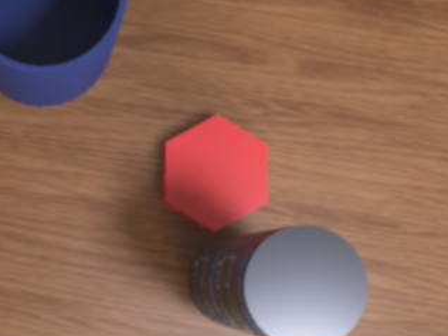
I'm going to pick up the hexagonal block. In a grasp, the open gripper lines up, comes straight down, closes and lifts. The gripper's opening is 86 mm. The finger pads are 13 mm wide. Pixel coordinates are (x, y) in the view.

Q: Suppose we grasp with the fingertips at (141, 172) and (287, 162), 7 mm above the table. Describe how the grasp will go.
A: It's held firmly, and lifts cleanly.
